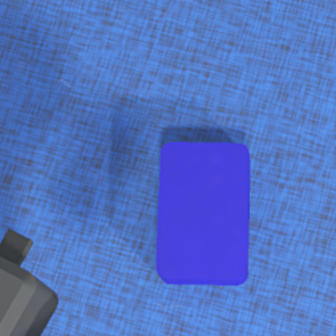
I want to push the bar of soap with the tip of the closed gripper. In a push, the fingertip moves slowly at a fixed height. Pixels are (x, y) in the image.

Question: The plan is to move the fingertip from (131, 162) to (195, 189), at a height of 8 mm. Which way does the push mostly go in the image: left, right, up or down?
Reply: right

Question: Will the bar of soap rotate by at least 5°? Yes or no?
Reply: Yes
